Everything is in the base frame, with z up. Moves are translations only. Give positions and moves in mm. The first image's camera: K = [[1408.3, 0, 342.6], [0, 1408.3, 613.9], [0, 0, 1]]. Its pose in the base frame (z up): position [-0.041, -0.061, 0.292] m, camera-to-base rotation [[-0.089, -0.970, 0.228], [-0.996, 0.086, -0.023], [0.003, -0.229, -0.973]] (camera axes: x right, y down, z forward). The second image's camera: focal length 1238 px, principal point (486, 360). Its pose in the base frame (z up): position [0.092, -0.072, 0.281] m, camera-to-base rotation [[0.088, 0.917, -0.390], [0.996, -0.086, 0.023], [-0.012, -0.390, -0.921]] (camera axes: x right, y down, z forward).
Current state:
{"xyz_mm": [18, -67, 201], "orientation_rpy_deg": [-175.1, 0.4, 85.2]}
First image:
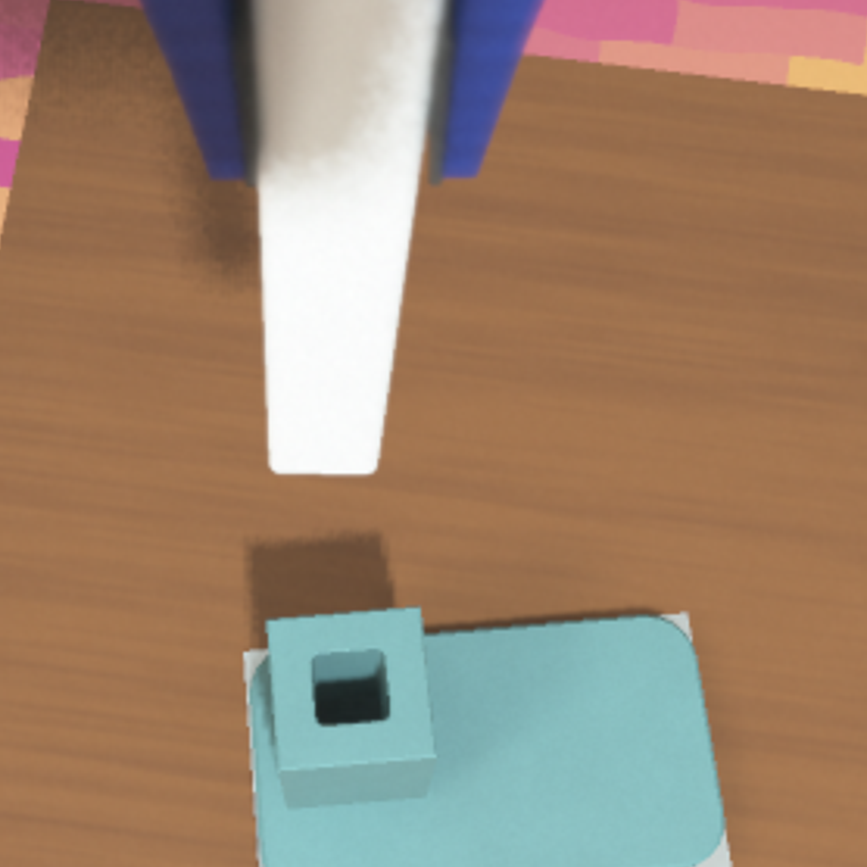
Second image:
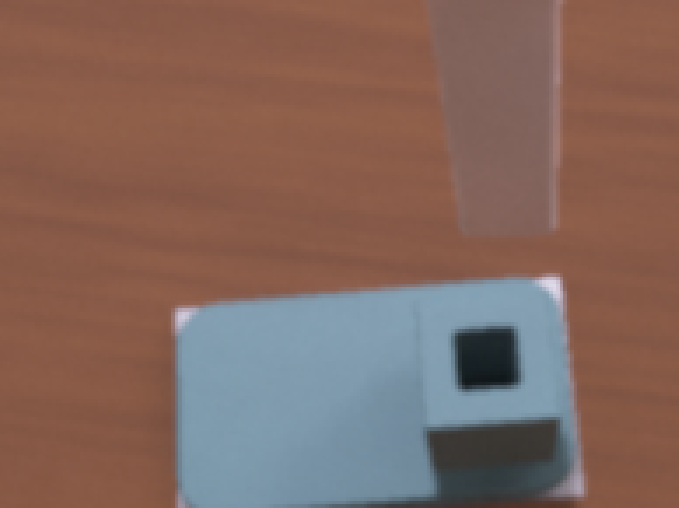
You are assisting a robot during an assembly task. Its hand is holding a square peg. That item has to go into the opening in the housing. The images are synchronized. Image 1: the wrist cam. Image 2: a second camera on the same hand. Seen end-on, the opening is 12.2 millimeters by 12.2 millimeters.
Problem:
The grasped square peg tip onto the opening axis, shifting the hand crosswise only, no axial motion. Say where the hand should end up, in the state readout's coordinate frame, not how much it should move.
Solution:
[11, -69, 202]
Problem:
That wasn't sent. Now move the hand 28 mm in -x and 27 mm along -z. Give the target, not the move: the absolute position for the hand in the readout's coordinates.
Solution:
[-10, -67, 174]
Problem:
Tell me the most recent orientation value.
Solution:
[-175.1, 0.4, 85.2]
